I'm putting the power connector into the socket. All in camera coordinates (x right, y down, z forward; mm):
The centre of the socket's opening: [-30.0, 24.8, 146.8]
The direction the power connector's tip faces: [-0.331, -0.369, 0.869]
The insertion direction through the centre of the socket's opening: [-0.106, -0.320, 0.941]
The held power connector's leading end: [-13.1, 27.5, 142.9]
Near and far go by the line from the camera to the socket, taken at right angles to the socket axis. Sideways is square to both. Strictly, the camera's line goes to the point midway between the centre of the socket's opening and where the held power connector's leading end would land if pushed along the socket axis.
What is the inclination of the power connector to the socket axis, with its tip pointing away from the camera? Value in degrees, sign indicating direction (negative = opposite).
-3

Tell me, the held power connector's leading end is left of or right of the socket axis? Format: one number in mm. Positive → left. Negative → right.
-16.4

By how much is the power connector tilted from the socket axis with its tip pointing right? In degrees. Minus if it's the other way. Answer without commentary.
-14
